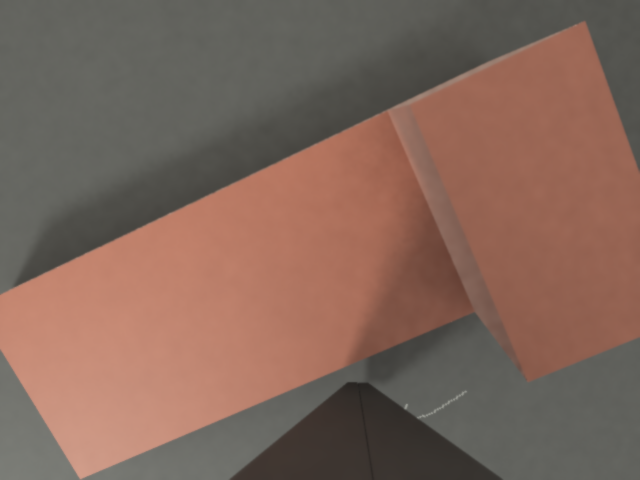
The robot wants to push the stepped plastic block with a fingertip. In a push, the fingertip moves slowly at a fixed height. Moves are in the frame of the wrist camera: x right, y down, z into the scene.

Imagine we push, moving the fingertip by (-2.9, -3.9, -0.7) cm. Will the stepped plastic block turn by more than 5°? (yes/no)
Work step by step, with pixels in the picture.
The push goes from (356, 398) to (244, 254).
In the picture, it goes mostly up.
The center of mass is at (343, 255). Projected to the push's height, it's at (342, 245).
The push's line passes left of the center of mass.
Pushing up, left of the center of mass, turns it clockwise.
Answer: yes

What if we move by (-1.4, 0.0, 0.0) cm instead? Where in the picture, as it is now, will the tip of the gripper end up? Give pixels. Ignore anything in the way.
(304, 398)

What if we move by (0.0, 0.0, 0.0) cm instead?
(358, 397)
